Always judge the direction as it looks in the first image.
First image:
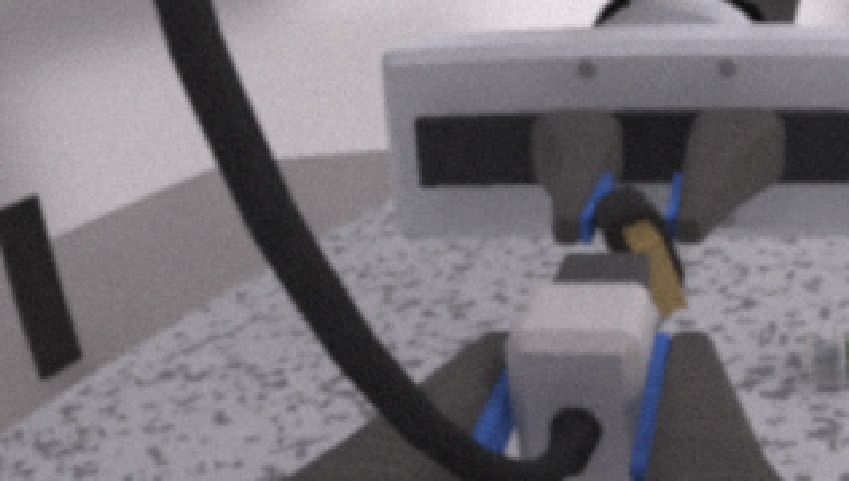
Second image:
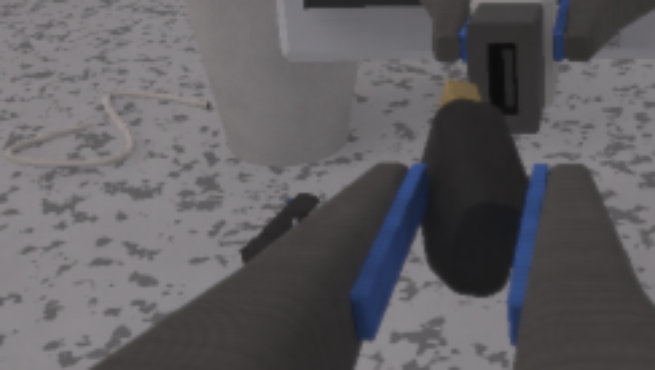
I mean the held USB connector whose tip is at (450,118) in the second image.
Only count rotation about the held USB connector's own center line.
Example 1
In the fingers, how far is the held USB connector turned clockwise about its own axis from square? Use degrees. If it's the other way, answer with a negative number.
-20

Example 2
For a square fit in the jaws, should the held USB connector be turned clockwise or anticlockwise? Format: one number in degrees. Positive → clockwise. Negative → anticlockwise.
20
